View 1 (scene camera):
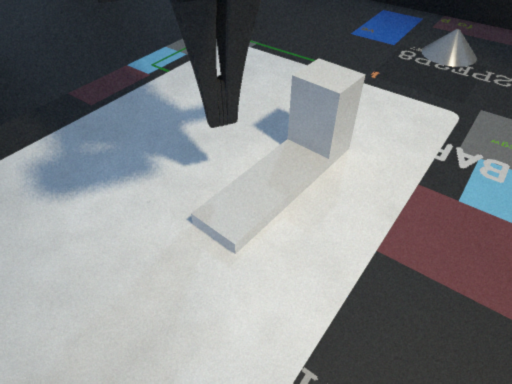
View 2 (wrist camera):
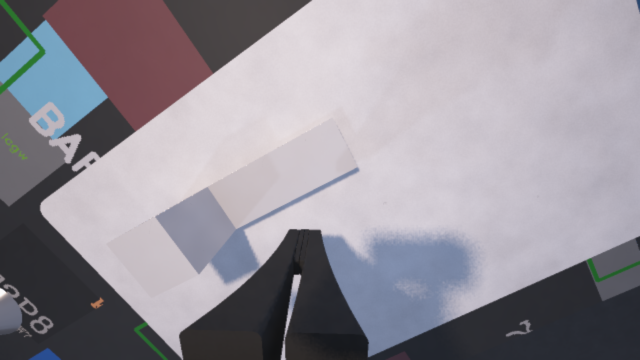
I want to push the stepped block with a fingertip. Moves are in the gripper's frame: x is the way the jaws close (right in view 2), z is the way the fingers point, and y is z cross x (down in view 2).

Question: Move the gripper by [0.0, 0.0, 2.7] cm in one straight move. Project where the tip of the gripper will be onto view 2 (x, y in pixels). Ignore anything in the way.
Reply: [308, 214]

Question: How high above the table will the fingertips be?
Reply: 1.9 cm

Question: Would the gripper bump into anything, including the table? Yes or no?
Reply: No

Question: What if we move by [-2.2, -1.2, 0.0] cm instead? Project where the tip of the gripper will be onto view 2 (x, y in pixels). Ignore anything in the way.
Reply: [262, 212]

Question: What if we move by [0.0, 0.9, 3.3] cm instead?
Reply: [309, 222]

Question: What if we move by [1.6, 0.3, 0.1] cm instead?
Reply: [334, 240]
